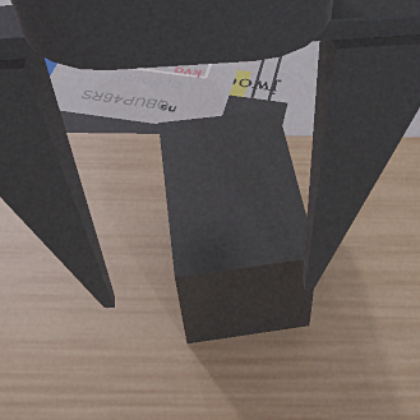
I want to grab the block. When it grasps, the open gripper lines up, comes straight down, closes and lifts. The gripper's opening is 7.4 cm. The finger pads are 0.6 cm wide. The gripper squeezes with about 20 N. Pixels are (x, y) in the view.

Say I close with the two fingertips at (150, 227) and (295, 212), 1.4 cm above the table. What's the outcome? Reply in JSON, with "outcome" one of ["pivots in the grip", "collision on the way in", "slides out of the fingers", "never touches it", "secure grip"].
{"outcome": "secure grip"}
